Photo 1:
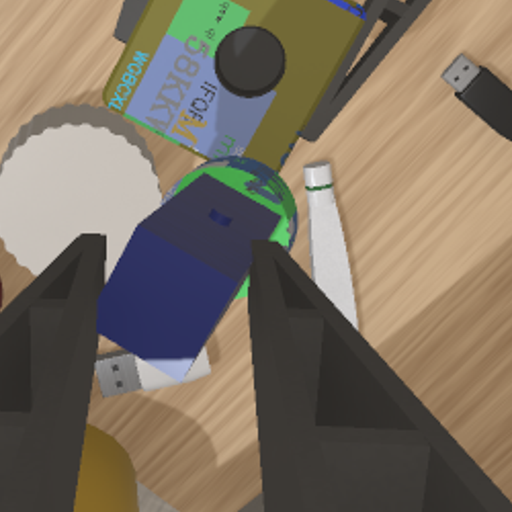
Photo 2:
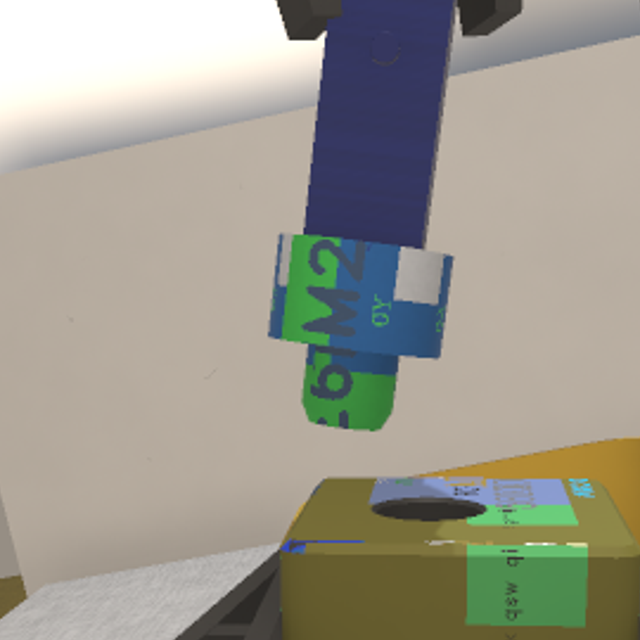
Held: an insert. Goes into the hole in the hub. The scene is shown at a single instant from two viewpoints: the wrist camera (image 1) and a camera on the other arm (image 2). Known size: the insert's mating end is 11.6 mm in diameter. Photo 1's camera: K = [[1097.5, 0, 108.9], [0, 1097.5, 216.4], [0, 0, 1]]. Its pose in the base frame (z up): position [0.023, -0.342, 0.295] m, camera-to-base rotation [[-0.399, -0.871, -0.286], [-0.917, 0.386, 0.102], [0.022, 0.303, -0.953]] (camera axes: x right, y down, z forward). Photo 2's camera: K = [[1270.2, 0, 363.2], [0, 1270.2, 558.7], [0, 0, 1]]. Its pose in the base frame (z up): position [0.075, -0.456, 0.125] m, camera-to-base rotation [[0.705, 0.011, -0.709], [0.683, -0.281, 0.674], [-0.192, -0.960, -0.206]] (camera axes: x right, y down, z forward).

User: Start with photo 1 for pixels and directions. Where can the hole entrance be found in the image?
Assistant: [249, 62]
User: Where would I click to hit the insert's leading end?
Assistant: [242, 208]
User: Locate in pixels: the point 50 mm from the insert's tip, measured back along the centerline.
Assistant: [184, 275]
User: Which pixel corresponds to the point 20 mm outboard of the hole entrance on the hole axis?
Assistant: [248, 69]
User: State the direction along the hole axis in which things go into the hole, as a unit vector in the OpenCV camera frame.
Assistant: [0.14, -0.20, 0.97]
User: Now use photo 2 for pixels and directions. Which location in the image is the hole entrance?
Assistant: [428, 508]
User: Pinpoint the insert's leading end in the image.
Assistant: [344, 425]
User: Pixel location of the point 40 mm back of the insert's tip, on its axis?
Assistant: [384, 96]
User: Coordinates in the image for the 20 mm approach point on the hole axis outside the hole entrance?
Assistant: [430, 324]
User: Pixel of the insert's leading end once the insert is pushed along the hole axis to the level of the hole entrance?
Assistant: [345, 471]
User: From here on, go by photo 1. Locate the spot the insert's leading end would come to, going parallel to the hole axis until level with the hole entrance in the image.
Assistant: [243, 202]
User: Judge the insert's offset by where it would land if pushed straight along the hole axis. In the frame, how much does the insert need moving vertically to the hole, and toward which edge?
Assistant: 25.6 mm, toward the top edge
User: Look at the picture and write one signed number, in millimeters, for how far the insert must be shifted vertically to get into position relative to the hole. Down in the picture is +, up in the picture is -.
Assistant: -25.6 mm
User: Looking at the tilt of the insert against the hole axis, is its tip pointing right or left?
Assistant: right
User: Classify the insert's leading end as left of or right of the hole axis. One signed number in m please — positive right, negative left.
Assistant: -0.0005
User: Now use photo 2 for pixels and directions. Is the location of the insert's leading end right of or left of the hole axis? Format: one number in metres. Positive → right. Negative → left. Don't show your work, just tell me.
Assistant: -0.0099
